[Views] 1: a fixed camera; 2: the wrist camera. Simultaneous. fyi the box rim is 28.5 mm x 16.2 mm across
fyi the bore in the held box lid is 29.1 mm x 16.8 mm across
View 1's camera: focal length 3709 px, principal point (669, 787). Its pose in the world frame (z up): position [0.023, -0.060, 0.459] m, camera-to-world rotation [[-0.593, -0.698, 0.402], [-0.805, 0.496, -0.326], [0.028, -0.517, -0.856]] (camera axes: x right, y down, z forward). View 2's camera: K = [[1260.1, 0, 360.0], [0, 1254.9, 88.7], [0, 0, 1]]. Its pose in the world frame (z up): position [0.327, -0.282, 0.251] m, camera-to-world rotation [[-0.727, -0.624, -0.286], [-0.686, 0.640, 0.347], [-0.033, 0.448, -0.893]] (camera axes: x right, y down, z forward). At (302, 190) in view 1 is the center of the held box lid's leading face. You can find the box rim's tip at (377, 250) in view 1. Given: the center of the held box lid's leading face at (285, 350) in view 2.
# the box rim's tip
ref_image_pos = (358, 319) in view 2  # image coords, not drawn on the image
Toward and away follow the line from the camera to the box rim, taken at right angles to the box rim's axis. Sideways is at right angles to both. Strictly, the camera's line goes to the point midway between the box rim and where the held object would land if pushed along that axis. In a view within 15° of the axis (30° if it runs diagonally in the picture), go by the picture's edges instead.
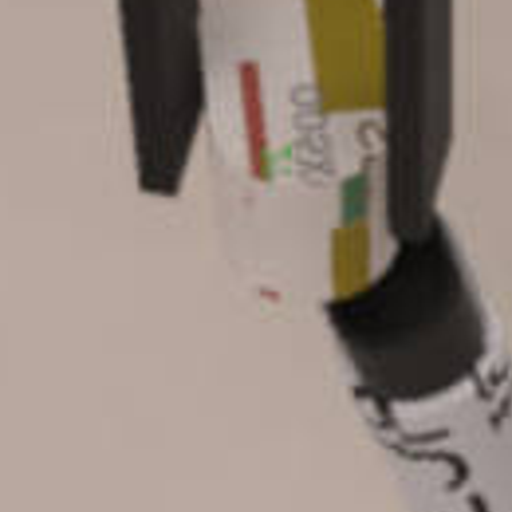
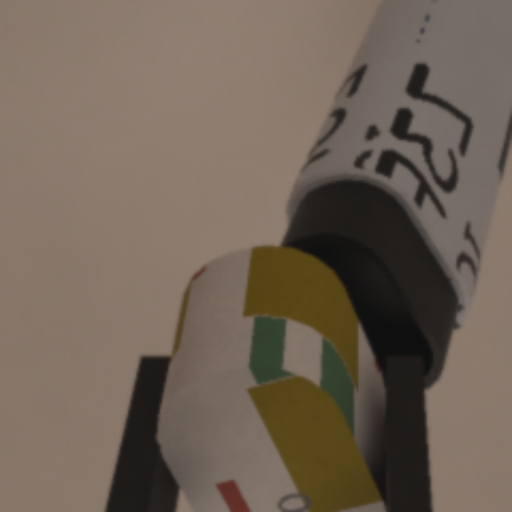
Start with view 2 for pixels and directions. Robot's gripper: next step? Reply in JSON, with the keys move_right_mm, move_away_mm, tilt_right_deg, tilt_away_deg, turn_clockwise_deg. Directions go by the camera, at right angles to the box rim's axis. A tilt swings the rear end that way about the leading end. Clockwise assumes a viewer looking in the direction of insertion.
{"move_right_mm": 7.2, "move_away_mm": -0.3, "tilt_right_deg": -12, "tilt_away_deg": 8, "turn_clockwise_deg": -11}
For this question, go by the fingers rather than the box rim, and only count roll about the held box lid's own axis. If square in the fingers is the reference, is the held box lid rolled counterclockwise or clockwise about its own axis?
counterclockwise
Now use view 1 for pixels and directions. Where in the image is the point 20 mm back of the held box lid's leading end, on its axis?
(296, 77)
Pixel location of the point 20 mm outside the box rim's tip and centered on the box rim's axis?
(331, 149)
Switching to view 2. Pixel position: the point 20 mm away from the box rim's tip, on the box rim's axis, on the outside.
(317, 435)
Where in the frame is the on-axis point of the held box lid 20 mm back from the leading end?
(275, 470)
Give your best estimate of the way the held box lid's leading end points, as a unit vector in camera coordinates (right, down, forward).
[0.00, -0.48, 0.88]
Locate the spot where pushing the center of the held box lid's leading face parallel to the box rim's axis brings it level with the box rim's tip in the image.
(305, 300)
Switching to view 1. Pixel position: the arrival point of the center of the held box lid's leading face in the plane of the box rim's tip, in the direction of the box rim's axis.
(324, 235)
